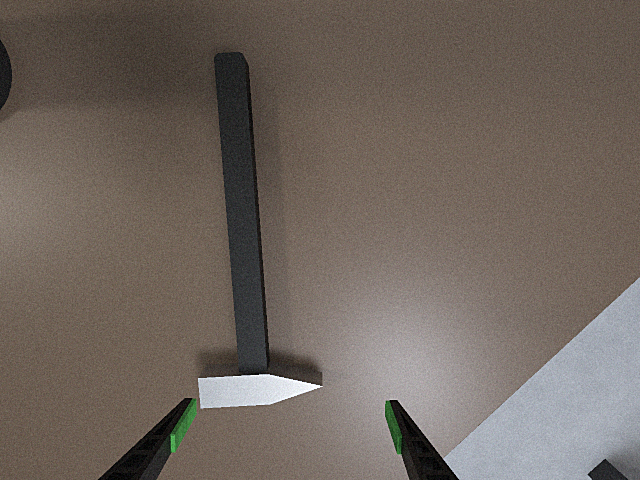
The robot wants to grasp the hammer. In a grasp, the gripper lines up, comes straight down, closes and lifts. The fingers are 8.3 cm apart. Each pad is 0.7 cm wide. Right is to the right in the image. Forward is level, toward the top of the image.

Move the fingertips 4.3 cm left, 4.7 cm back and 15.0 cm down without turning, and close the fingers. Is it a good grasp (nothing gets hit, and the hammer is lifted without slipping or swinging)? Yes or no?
Yes

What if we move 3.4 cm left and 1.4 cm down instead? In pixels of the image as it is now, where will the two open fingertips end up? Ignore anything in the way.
(133, 390) and (307, 392)

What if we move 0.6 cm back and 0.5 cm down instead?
(200, 413) and (382, 414)
